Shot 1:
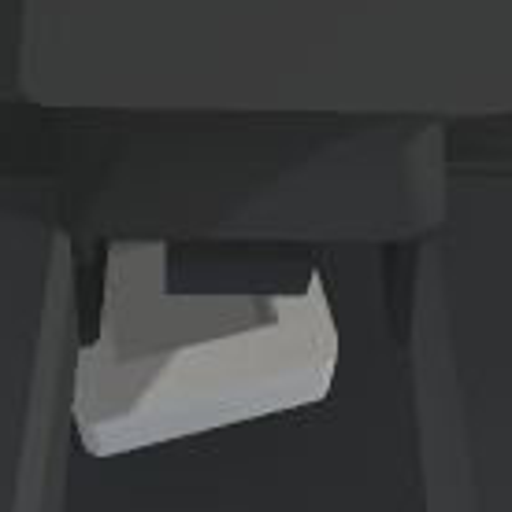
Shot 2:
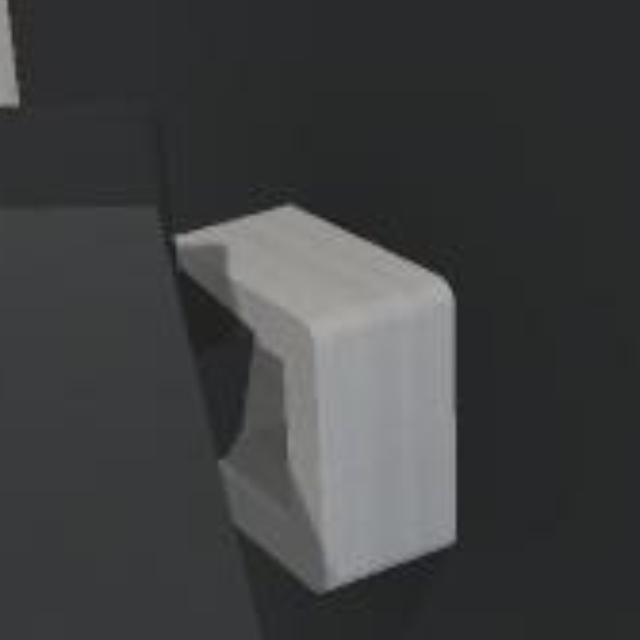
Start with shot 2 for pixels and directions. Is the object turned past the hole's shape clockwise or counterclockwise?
clockwise
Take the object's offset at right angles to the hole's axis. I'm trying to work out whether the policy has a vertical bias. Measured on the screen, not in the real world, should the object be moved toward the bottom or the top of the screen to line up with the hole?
Bottom
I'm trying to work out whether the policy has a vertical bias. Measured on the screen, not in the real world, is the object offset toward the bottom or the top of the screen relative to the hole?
Top
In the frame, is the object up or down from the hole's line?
It's up from the line in the frame.
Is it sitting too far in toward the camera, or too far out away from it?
Too far in toward the camera
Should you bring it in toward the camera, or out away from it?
Out away from it
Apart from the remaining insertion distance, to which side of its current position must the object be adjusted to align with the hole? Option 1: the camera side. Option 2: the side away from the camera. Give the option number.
2
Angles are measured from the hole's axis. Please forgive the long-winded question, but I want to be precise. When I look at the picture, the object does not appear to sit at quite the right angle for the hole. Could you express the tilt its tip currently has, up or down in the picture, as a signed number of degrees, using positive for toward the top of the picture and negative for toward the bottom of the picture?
+3°
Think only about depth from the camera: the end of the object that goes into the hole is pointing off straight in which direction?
Away from the camera
